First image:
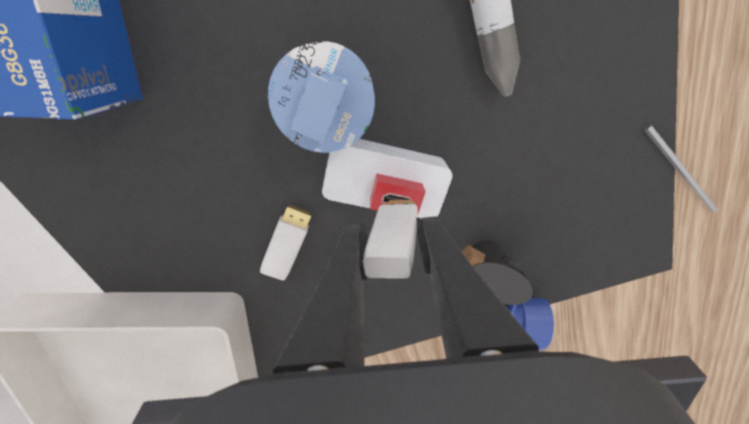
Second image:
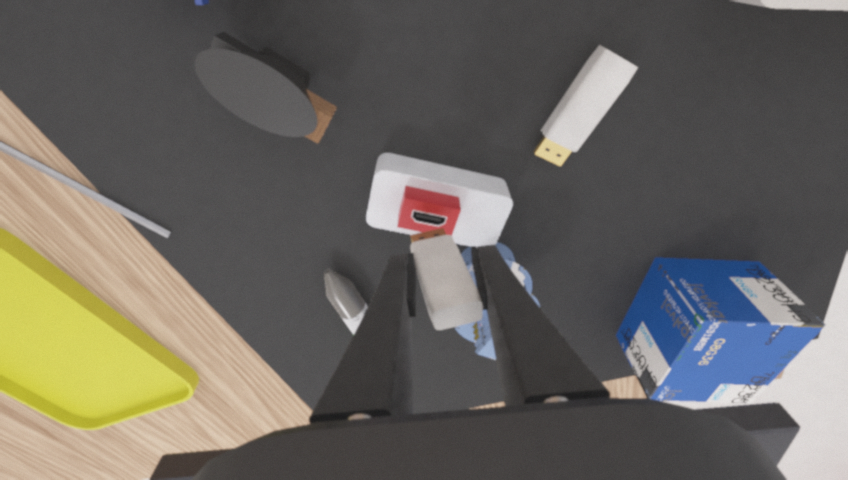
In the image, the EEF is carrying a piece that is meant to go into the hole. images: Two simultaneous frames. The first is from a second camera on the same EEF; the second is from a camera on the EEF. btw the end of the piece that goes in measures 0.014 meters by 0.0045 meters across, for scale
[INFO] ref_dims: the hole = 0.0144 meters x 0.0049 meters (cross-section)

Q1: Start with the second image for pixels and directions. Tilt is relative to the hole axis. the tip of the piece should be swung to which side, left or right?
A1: right
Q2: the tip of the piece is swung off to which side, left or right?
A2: left
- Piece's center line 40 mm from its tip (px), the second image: (452, 299)
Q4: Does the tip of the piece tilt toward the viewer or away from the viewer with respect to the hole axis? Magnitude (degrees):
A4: Away, 2 degrees
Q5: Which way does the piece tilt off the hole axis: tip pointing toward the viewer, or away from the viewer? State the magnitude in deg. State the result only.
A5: Away, 2 degrees
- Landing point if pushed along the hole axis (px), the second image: (427, 223)
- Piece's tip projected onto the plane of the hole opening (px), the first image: (398, 196)
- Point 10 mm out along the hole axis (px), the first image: (399, 209)
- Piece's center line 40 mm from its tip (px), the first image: (389, 254)
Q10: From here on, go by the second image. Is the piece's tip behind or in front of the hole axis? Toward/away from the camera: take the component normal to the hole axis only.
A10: Behind
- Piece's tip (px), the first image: (400, 204)
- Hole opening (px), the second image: (428, 218)
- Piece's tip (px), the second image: (427, 235)
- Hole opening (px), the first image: (397, 200)
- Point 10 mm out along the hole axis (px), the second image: (428, 232)
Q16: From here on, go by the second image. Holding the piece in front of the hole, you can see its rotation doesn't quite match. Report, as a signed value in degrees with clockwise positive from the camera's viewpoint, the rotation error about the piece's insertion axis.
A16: -20 degrees
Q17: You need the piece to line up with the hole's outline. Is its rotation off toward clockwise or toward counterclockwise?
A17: It's off toward counterclockwise.
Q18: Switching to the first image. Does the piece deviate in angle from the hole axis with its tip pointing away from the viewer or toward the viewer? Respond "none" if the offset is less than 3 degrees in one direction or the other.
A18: none
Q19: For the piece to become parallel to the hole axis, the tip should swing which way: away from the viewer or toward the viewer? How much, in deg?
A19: 0 degrees
